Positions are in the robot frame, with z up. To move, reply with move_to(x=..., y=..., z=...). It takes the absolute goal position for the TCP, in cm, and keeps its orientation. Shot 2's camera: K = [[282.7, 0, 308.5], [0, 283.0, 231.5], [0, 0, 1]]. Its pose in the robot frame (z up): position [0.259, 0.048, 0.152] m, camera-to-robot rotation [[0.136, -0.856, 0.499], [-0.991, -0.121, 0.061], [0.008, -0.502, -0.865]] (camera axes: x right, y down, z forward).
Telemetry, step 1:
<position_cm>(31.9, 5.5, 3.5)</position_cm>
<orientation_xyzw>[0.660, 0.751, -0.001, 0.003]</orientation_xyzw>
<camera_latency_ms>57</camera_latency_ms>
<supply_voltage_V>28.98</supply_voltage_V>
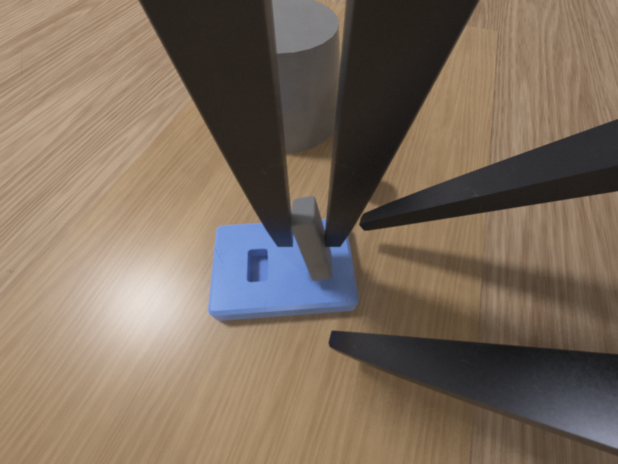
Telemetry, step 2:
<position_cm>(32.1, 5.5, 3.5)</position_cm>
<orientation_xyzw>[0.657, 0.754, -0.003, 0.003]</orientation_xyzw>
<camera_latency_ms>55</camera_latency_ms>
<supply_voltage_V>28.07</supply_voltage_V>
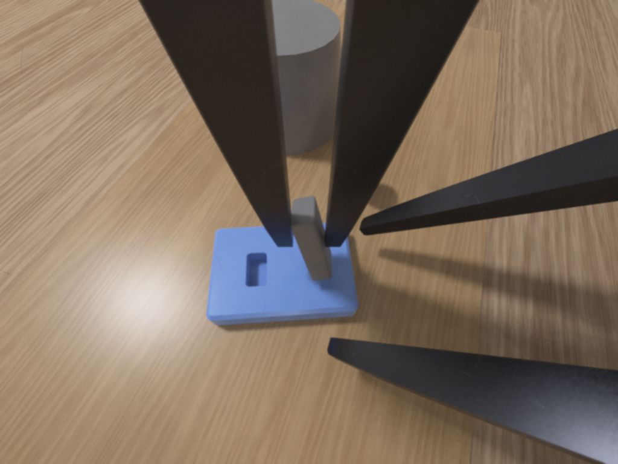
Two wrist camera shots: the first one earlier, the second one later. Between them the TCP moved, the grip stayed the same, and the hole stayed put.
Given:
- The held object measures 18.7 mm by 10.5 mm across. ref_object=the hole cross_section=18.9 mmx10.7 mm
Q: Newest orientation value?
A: [0.657, 0.754, -0.003, 0.003]
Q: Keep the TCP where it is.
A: move_to(x=32.1, y=5.5, z=3.5)
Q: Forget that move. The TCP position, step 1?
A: (31.9, 5.5, 3.5)
